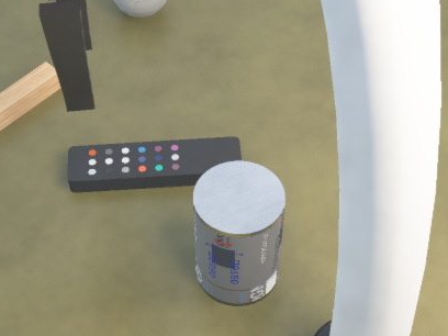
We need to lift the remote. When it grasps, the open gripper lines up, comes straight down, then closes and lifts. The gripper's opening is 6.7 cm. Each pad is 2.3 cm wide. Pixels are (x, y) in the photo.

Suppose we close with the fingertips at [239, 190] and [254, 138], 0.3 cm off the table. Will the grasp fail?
Yes
